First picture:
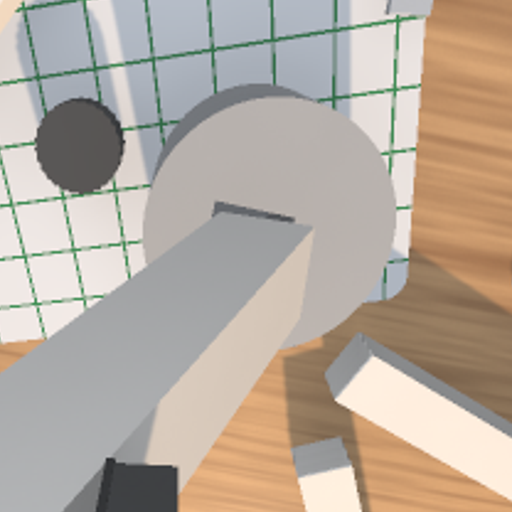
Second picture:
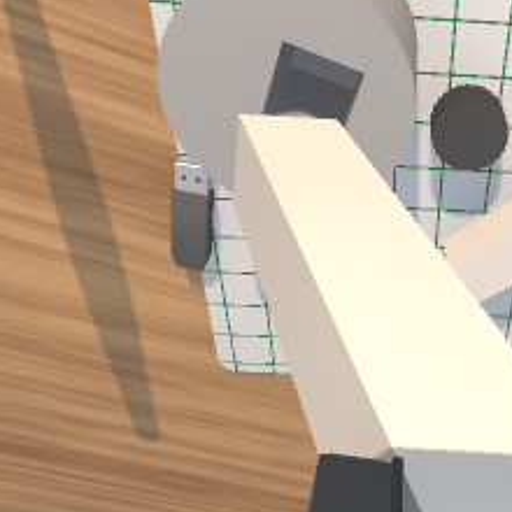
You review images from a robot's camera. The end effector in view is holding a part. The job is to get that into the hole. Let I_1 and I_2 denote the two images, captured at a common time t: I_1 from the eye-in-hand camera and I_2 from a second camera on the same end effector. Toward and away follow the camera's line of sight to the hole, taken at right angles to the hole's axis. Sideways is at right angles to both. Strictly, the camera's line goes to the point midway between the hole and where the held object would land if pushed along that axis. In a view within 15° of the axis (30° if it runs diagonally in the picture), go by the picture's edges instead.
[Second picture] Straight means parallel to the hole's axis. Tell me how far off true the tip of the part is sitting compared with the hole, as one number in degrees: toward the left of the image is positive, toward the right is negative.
22°
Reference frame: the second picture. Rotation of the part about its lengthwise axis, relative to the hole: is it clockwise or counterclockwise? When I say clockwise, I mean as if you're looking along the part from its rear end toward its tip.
Counterclockwise
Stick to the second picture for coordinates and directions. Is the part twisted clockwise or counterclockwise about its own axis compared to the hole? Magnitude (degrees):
Counterclockwise, 9°
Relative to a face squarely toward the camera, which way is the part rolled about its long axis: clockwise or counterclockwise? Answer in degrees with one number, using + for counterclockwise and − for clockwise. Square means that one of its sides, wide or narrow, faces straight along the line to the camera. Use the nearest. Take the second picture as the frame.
-30
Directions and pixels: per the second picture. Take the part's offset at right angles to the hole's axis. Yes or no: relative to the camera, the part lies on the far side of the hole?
Yes
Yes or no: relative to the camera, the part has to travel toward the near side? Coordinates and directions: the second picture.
Yes
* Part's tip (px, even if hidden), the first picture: (261, 265)
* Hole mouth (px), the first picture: (244, 249)
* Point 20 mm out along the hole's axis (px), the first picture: (250, 272)
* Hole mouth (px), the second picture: (312, 95)
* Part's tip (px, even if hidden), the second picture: (284, 160)
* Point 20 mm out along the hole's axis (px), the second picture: (299, 125)
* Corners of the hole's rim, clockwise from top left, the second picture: (282, 40), (364, 73), (338, 144), (261, 116)
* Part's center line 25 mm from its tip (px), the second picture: (313, 215)
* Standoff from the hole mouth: 29.4 mm
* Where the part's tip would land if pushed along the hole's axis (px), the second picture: (305, 111)
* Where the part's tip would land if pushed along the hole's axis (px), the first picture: (250, 231)
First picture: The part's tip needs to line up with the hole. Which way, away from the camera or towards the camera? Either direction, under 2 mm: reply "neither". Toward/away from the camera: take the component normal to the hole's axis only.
Away
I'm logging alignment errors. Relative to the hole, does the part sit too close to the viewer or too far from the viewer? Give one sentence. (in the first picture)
It sits too close to the viewer.
